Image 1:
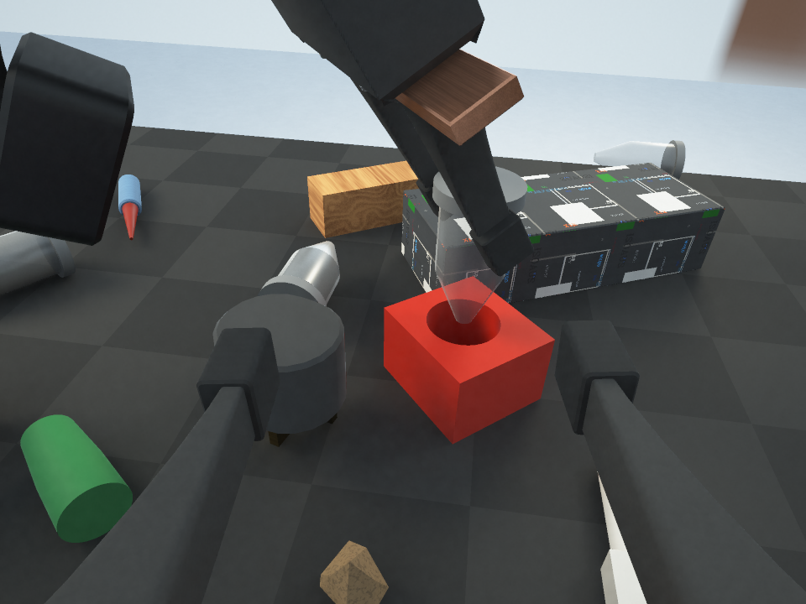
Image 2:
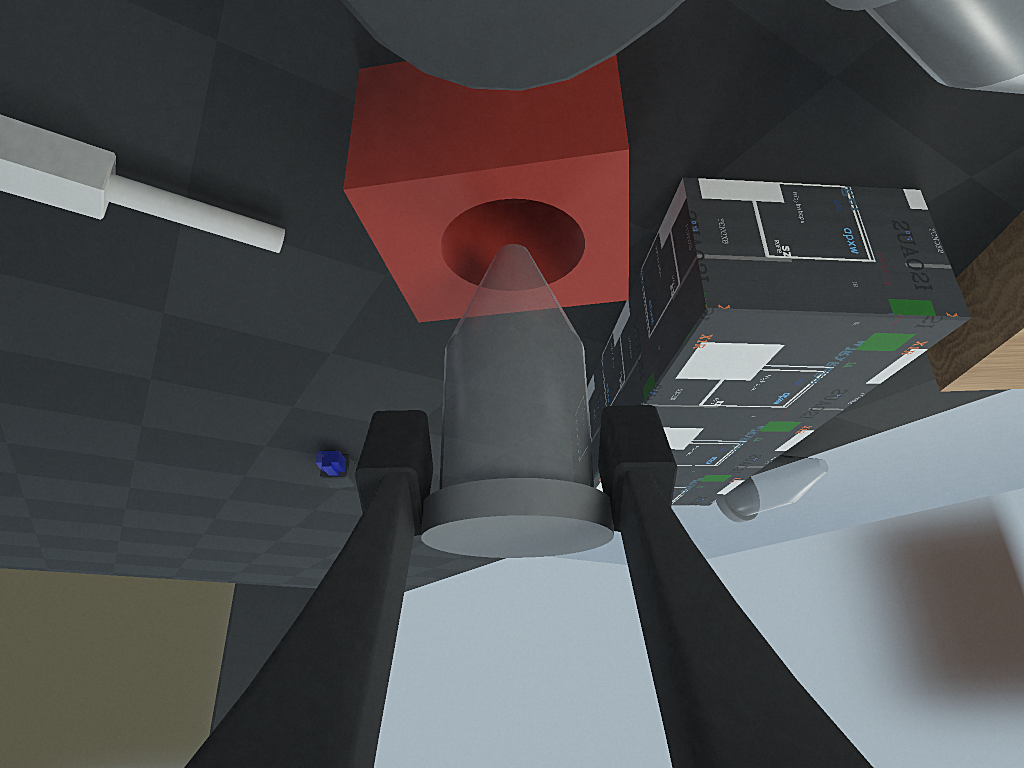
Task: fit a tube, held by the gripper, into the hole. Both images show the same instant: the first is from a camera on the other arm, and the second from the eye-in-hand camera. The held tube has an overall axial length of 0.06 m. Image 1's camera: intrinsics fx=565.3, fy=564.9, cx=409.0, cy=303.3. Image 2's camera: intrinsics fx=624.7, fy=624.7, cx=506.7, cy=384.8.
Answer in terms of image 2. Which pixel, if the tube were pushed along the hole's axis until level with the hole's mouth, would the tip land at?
[512, 249]
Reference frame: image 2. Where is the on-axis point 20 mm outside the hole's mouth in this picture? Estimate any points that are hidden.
[514, 330]
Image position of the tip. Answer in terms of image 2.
[512, 254]
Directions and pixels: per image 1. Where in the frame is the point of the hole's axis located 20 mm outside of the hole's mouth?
[468, 280]
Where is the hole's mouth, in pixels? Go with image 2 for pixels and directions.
[512, 249]
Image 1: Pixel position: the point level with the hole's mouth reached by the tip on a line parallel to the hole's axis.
[463, 321]
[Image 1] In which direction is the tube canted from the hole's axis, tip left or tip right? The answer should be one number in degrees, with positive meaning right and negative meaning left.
0
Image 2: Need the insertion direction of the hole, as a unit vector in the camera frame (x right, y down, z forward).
[-0.01, -0.90, 0.44]
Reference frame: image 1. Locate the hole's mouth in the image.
[463, 321]
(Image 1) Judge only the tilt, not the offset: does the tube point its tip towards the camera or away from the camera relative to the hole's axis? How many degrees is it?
0°
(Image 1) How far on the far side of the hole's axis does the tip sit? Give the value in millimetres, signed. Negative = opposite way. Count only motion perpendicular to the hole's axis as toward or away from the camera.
0.0
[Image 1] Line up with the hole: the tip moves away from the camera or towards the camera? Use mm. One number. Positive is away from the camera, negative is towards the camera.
0.0
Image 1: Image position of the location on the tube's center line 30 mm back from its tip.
[471, 256]
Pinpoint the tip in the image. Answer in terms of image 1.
[463, 318]
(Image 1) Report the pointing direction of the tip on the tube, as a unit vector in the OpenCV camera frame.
[-0.04, 0.80, 0.60]
